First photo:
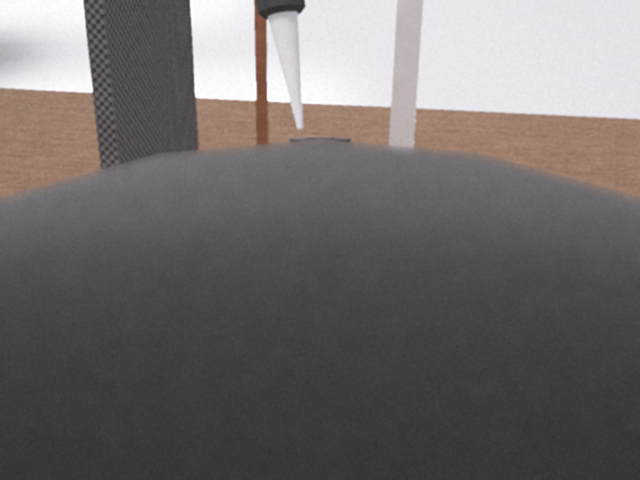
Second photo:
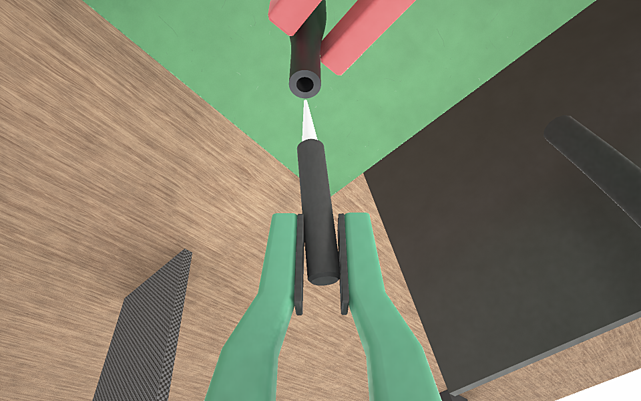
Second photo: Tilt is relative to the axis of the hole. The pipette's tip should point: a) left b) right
b
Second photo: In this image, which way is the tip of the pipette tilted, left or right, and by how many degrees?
Left, 5 degrees
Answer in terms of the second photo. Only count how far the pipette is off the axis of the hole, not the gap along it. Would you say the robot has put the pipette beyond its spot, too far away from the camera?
Yes
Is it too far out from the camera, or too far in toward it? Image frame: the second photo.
Too far out from the camera, 6.2 mm.
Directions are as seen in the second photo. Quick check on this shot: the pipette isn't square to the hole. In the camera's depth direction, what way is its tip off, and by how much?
Toward the camera, 8°
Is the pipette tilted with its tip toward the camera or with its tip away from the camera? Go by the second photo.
It's tilted 8° with its tip toward the camera.
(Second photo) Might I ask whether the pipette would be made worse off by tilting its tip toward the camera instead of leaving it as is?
Yes
